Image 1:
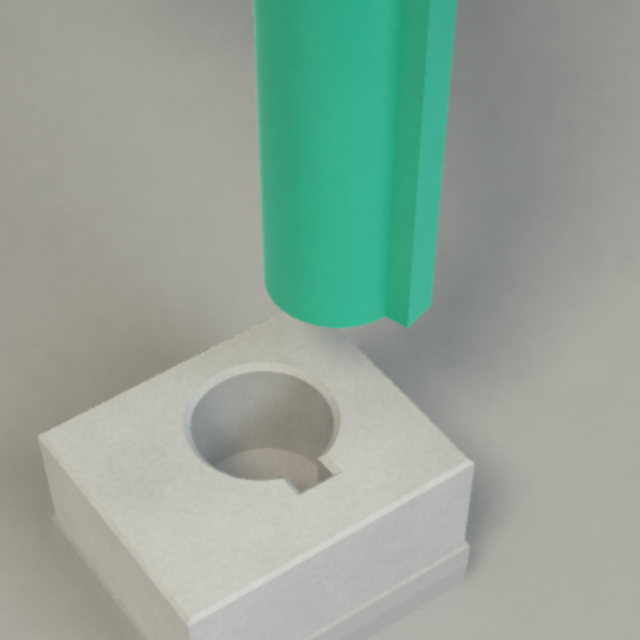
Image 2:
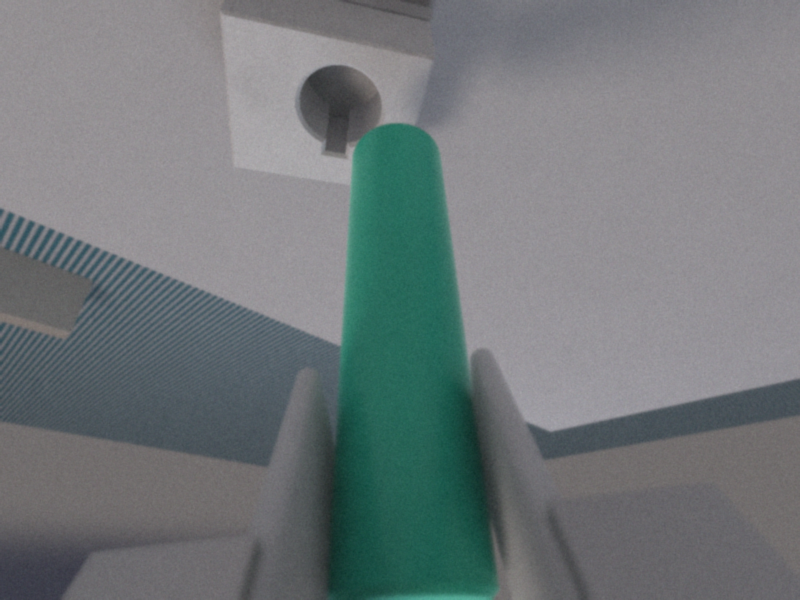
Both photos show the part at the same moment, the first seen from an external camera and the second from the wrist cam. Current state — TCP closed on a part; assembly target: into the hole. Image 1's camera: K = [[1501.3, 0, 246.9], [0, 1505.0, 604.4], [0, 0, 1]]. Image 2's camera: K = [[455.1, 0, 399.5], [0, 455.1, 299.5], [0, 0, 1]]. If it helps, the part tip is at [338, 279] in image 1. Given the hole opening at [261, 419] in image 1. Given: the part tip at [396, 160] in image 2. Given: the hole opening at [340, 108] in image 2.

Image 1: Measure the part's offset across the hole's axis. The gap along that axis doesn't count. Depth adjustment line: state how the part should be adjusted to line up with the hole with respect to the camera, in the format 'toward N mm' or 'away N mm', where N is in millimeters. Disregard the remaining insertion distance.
toward 8.6 mm
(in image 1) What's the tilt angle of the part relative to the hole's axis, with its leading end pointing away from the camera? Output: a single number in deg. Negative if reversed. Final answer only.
0.0
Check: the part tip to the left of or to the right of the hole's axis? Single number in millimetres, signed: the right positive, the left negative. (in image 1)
11.4
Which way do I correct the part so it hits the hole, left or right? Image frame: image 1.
left
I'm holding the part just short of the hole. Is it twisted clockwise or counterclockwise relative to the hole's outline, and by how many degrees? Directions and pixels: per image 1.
Counterclockwise, 16.8 degrees.
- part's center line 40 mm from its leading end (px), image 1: [342, 27]
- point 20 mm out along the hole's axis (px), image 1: [257, 321]
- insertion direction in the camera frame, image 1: [0.04, 0.57, 0.82]
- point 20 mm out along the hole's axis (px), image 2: [336, 154]
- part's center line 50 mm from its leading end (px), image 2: [403, 337]
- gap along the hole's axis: 19.4 mm
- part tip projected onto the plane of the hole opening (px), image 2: [394, 116]
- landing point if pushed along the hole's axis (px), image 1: [336, 375]
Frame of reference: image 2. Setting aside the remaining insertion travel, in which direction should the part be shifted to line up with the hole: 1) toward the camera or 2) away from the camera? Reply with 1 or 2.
1
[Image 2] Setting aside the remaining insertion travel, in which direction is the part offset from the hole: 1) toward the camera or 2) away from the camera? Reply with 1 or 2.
2
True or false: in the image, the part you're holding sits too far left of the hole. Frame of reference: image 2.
False
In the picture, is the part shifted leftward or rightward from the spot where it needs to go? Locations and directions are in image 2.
It's shifted rightward.
